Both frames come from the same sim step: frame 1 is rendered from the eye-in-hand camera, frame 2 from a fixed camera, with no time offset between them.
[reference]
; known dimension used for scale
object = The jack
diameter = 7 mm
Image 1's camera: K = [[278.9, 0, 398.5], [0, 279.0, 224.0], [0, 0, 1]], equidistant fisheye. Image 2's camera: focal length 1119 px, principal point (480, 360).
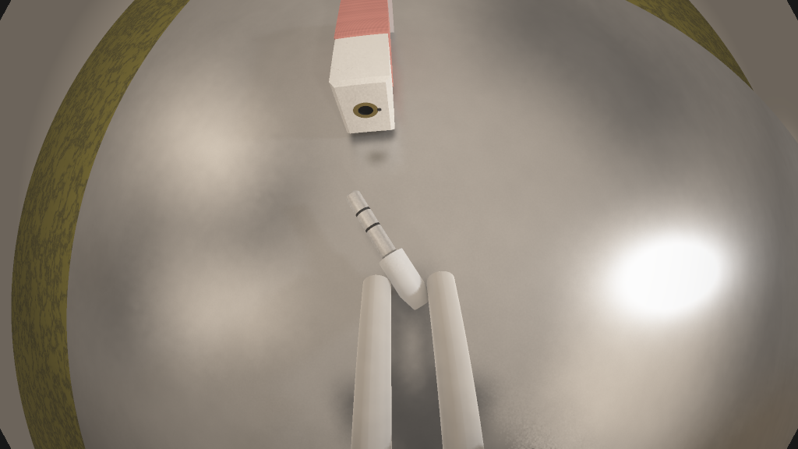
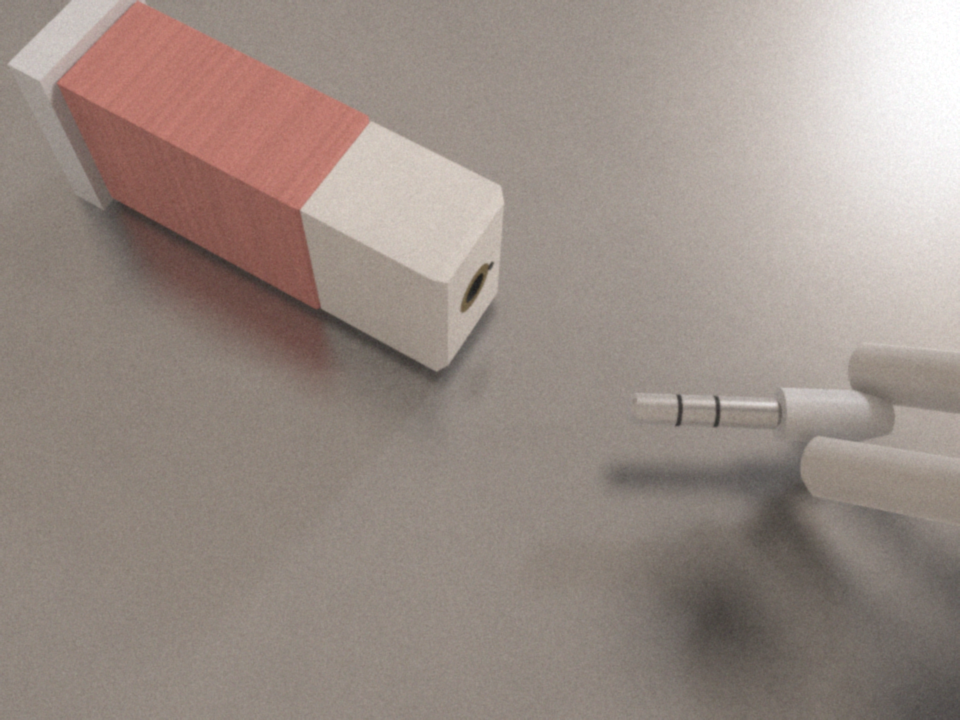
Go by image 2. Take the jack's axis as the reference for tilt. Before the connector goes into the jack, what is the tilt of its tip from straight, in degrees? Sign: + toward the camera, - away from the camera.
+15°
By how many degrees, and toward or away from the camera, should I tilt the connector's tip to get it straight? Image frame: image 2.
15 degrees, away from the camera.
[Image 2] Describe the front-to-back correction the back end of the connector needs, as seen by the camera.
Leaning toward the camera
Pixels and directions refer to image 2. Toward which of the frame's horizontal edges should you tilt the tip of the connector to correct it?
Toward the top edge
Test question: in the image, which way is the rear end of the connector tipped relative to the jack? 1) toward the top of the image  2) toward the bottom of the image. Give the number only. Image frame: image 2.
1
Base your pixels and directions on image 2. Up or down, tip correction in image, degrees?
Up 26°
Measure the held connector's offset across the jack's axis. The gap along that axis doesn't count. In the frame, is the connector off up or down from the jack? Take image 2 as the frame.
down
